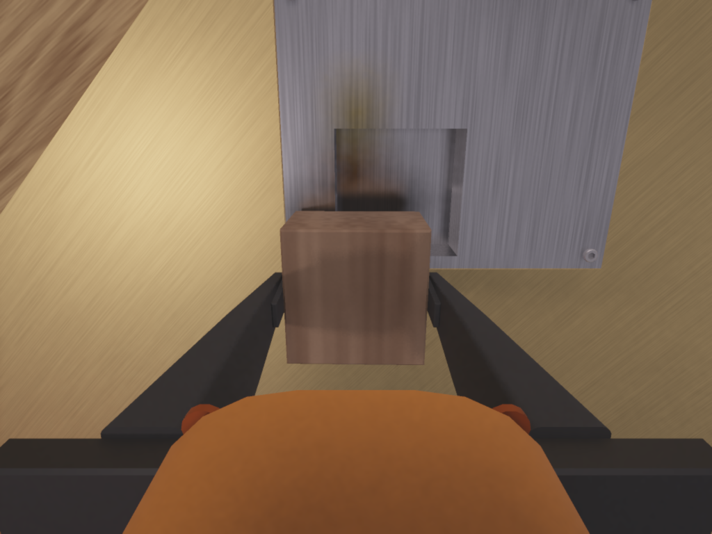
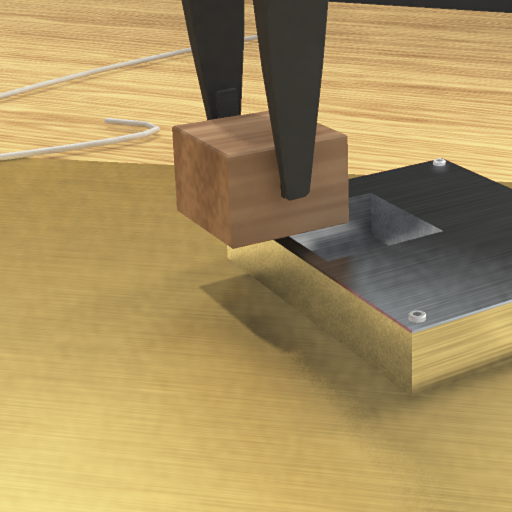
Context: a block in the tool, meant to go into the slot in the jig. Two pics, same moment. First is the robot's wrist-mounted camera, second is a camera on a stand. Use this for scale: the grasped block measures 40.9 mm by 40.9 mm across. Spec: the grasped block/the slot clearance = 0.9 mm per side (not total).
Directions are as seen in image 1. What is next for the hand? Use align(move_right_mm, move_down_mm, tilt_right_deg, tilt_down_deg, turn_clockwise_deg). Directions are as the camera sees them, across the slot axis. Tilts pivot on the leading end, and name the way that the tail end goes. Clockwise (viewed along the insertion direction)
align(13.9, -25.2, 1, 1, 0)
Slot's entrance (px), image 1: (398, 195)
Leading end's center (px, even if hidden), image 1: (357, 269)
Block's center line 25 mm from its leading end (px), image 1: (355, 295)
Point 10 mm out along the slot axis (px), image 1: (401, 200)
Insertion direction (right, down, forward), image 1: [0.00, -0.32, 0.95]
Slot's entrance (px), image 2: (350, 224)
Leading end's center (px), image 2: (261, 217)
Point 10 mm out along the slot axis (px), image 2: (350, 195)
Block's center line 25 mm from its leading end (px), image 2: (258, 143)
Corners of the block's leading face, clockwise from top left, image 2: (179, 212), (286, 190), (346, 223), (232, 249)
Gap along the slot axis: 3.5 mm
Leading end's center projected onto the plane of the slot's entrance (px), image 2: (262, 227)
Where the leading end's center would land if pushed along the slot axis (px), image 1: (357, 266)
